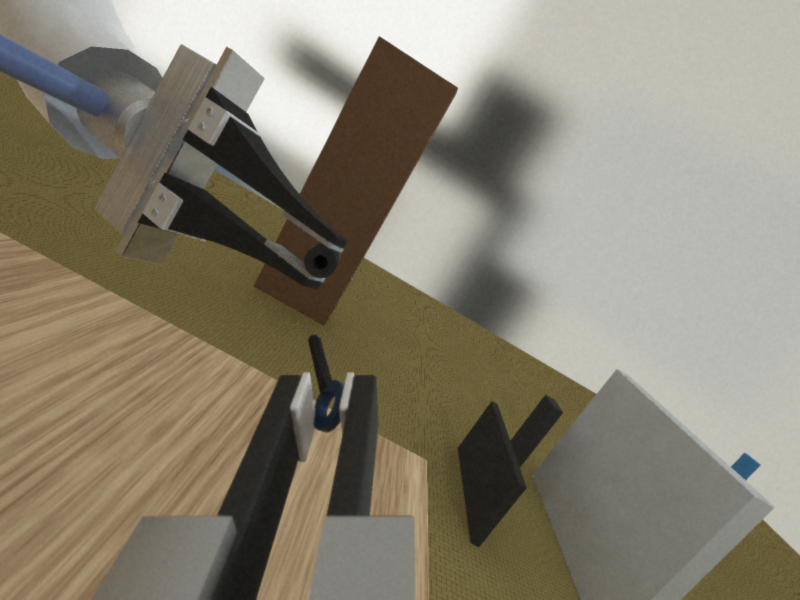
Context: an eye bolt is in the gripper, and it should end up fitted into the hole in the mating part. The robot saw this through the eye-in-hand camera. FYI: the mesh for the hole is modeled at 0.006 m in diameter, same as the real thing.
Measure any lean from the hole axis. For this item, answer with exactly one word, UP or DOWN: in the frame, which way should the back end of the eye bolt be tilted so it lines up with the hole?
UP
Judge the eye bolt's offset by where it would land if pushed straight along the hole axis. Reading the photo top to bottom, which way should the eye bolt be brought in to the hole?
Toward the top
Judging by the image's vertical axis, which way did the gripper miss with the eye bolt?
Down
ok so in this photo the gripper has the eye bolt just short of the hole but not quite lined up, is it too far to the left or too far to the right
too far to the left
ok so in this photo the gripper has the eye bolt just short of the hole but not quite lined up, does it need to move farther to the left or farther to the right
farther to the right
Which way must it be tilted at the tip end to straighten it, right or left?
right
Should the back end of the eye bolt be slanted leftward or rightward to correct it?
It should be slanted leftward.
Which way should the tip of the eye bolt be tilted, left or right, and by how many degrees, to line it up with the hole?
Right, 12.4 degrees
